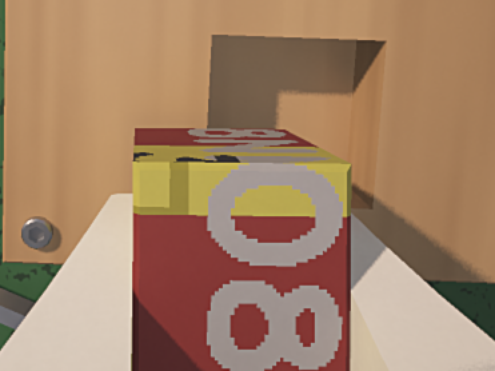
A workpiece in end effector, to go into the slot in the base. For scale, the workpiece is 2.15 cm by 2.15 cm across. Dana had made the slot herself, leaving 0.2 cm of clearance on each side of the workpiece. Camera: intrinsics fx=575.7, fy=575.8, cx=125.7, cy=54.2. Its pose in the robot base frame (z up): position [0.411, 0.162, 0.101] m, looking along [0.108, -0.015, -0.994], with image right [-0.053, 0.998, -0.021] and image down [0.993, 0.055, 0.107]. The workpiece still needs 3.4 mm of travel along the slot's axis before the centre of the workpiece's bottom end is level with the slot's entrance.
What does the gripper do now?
Tilt the workpiece's rear end 6° down in the image, pivoting on its leading end. Move the workpiece 12.9 mm right and 11.0 mm up in the image. Then push it straight in.
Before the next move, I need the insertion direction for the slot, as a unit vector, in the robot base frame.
[0.00, 0.00, -1.00]
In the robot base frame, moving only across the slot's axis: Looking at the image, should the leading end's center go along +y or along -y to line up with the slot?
+y
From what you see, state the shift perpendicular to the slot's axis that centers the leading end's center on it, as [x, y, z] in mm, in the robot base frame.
[-11.7, 12.3, 0.0]
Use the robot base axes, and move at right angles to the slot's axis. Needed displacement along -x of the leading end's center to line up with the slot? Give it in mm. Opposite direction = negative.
11.7
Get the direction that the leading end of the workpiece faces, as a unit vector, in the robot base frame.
[0.11, 0.01, -0.99]
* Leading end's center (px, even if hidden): (208, 201)
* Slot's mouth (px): (293, 123)
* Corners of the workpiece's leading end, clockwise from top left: (139, 131), (278, 133), (277, 272), (138, 270)
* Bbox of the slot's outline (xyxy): [203, 34, 386, 209]
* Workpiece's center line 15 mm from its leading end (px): (223, 233)
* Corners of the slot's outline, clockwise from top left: (211, 34), (386, 40), (372, 209), (203, 202)
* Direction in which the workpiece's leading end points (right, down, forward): [0.02, 0.00, 1.00]
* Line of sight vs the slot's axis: 20°
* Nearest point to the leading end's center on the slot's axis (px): (299, 128)
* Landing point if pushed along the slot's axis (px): (205, 193)
